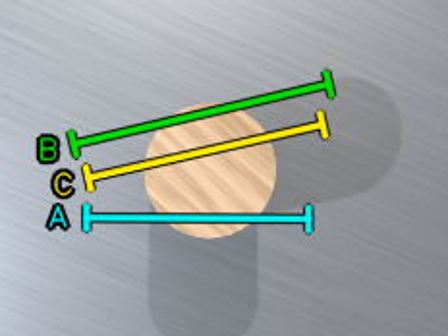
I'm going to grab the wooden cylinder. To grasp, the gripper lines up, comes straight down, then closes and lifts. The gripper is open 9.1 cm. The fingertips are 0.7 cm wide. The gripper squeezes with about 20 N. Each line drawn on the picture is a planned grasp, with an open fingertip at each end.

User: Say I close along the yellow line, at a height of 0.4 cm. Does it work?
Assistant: Yes.
